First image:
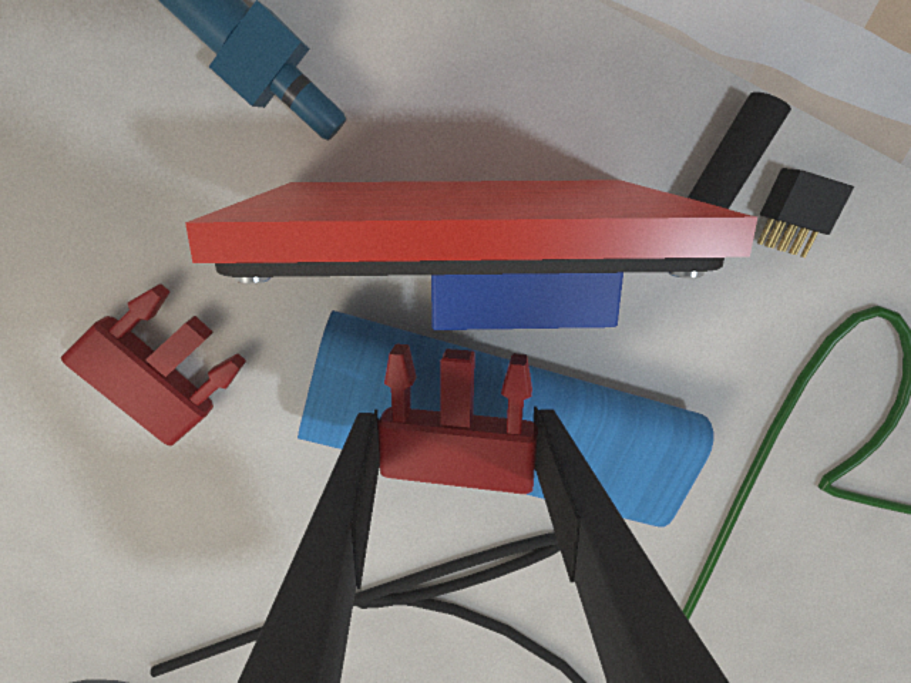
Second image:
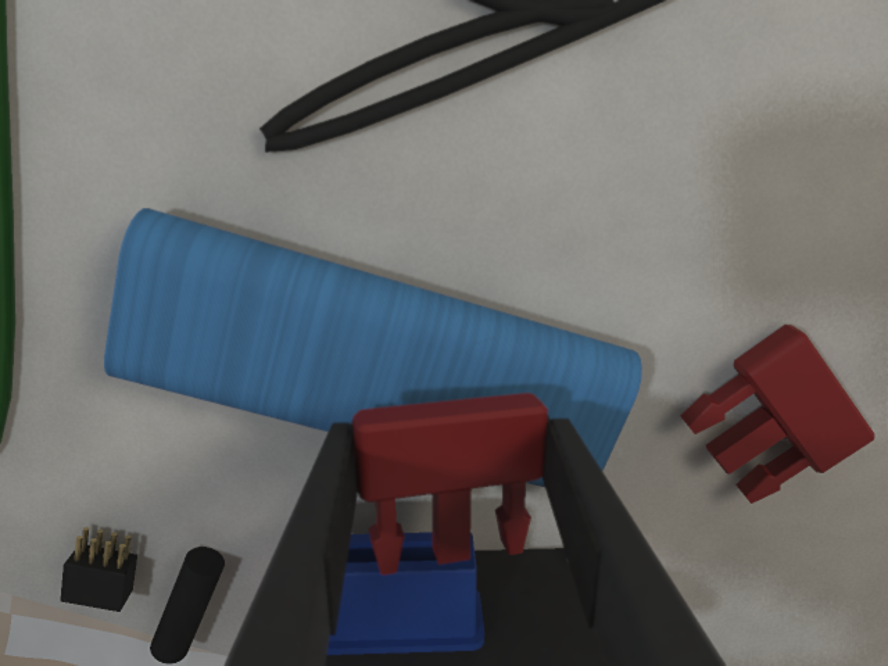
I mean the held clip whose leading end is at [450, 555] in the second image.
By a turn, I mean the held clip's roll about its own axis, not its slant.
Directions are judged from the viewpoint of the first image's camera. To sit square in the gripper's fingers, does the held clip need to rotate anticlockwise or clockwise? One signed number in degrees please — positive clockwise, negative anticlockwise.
-12
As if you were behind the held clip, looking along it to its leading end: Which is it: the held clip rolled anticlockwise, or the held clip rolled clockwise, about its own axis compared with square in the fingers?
Anticlockwise
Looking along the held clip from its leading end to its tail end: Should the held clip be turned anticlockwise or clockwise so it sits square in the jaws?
Anticlockwise
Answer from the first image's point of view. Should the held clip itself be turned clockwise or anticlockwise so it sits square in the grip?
Anticlockwise
